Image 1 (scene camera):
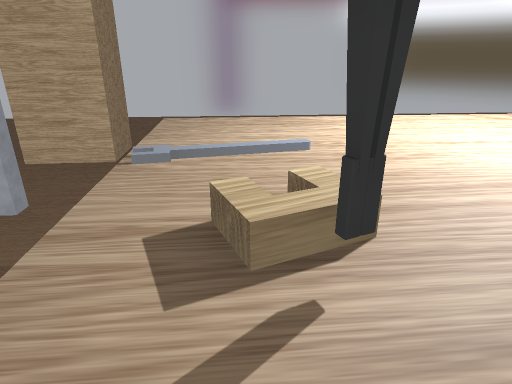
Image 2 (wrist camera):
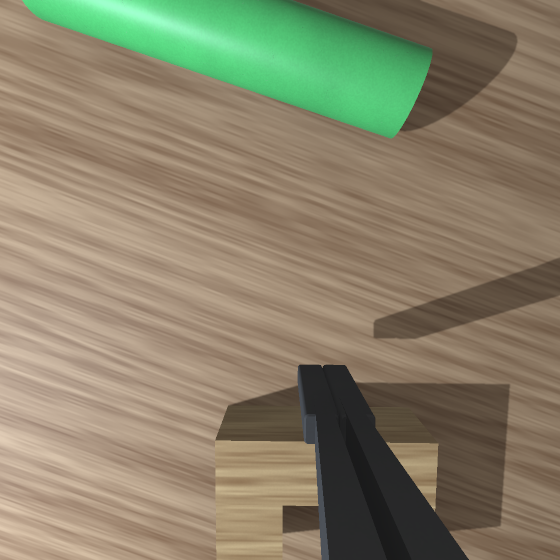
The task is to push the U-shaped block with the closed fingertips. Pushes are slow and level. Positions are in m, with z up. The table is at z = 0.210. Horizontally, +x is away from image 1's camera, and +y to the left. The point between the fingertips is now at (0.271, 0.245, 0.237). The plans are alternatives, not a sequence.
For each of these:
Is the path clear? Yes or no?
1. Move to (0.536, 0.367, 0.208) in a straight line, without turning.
No
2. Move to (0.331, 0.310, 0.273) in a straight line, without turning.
Yes
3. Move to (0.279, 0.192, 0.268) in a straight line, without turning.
Yes
